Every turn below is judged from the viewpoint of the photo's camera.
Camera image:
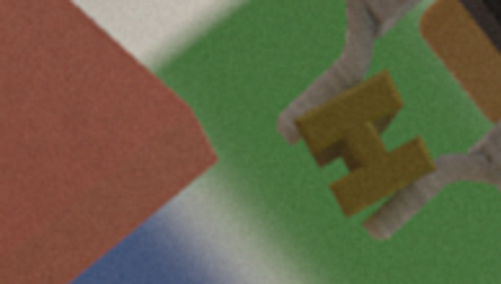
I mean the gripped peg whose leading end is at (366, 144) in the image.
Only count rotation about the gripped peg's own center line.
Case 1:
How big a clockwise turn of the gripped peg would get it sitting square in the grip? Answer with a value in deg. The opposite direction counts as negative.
-14
